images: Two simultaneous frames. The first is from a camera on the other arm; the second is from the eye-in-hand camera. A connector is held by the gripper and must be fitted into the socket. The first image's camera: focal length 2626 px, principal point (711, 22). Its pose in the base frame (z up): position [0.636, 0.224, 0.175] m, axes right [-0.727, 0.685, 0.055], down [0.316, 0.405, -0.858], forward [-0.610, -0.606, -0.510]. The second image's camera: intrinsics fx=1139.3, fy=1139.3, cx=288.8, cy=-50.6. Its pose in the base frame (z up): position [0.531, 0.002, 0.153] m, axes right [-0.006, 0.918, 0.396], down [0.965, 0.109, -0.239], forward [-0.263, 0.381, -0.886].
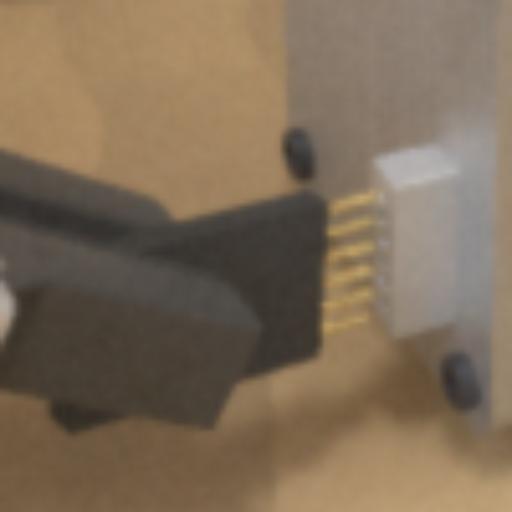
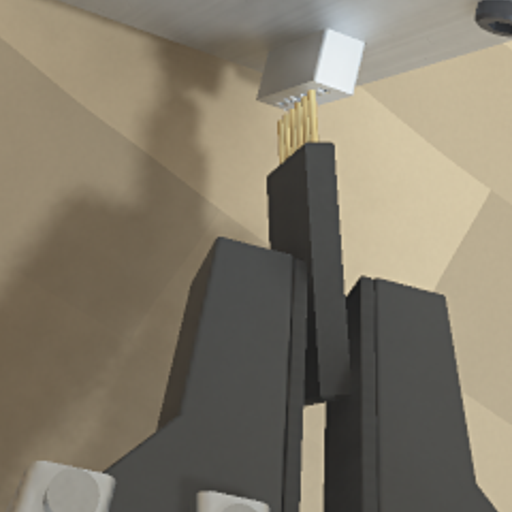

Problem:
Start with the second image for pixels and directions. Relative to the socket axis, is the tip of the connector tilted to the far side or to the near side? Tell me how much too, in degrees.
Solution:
far side, 4 degrees
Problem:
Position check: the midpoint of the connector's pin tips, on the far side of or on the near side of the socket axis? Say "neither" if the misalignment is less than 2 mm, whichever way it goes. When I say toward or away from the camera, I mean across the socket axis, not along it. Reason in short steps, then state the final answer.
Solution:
The second image: tip at (295, 106), socket at (302, 97)
The first image: tip at (371, 257), socket at (383, 250)
Let g be the gap along the axis, d the offset away from the second image's camera, and s the offset to the right in the second image
s ≈ -0.5 mm
In the second image it looks 1.2 mm out along the axis: 0.97 g + 0.23 d = 1.2
In the first image it looks 0.4 mm across the axis (down is positive): 0.96 d + 0.29 s = 0.4
Solving: g = 1.1 mm, d = 0.6 mm
Answer: neither
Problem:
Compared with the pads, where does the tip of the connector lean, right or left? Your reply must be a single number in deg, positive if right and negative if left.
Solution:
-14
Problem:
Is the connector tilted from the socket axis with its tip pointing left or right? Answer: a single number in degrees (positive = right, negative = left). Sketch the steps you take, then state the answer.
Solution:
Tip at (295, 106)
30 mm back along its center line: (310, 365)
If it were straight, that would be at (233, 358)
The difference has a component of 76.0 px right
At about 8.86 px/mm, that's 76.0 / 8.86 = 8.6 mm
Its tail end leans asin(8.6 / 30) = 17° that way, so its tip points left
Answer: -17
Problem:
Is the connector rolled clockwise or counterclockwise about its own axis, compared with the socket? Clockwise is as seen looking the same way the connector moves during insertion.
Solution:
counterclockwise
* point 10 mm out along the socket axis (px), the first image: (284, 275)
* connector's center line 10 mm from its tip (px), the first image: (285, 281)
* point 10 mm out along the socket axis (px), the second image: (282, 177)
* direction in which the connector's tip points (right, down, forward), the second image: [-0.05, -0.91, 0.41]
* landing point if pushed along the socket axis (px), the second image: (297, 97)
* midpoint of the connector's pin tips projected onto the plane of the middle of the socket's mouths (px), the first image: (382, 254)
